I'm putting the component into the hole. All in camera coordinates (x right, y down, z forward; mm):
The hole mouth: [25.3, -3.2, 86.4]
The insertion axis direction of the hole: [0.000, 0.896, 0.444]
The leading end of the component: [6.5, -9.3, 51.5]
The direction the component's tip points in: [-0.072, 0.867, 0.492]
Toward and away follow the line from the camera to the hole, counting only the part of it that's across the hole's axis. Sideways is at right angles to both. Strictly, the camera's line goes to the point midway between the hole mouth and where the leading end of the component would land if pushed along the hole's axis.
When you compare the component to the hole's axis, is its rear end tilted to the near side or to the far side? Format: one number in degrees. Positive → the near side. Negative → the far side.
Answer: 2.2
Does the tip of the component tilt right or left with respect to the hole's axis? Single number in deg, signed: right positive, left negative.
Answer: -4.8
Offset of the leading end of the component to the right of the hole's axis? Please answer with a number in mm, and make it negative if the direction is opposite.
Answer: -11
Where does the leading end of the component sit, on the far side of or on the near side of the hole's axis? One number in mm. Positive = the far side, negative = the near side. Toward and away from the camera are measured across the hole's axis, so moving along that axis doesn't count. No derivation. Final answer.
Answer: -32
